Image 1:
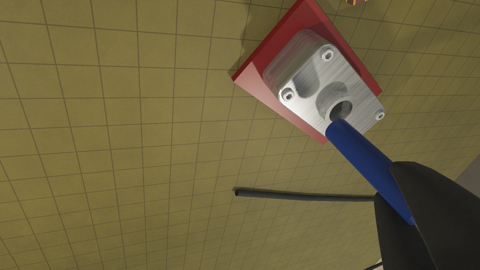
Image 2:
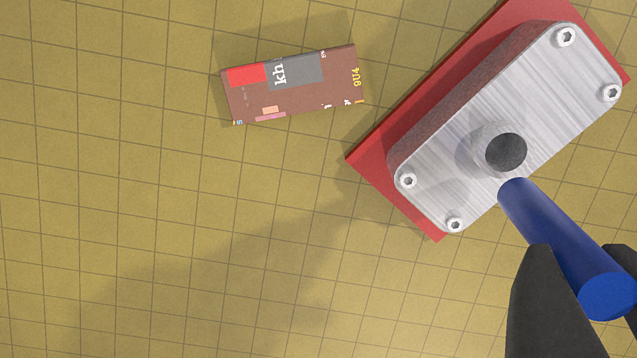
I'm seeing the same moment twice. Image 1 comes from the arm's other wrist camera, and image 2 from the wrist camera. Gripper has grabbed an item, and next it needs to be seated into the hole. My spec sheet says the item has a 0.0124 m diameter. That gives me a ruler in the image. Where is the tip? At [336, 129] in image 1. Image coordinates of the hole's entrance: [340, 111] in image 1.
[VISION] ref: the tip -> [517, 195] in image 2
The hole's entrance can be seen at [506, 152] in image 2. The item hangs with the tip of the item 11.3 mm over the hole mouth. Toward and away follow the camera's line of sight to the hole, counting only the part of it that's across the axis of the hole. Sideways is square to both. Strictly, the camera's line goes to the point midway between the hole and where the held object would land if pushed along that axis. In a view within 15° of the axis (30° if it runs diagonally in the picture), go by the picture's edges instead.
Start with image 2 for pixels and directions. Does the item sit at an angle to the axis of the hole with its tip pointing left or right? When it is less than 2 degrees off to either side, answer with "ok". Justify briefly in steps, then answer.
Tip at [517, 195]
50 mm back along its center line: [603, 292]
If it were straight, that would be at [615, 292]
The difference has a component of 11.5 px left
At about 4.78 px/mm, that's 11.5 / 4.78 = 2.4 mm
Its back end leans asin(2.4 / 50) = 3° that way, so its tip points right
=> right
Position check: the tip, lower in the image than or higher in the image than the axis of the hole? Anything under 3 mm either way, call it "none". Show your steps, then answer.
Tip at [517, 195], hole at [506, 152]
Gap along the axis ≈ 11.3 mm
Pushed straight in, it lands at [503, 181]
Its miss has a component of 29.4 px down in the image
Scale that way ≈ 2.85 px/mm
Offset = 29.4 / 2.85 = 10.3 mm
=> lower
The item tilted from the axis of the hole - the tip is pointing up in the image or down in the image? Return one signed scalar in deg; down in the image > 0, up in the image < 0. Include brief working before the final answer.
Tip at [517, 195]
50 mm back along its center line: [603, 292]
If it were straight, that would be at [615, 292]
The difference has a component of 0.1 px down in the image
At about 4.14 px/mm, that's 0.1 / 4.14 = 0.0 mm
Its back end leans asin(0.0 / 50) = 0° that way
=> 0
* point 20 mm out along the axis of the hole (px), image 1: [365, 135]
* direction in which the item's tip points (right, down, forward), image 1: [-0.32, -0.58, 0.75]
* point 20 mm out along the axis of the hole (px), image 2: [533, 174]
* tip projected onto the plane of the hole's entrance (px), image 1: [323, 116]
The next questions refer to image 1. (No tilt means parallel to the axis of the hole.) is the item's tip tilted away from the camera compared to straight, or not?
yes
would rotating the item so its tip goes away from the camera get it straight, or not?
no
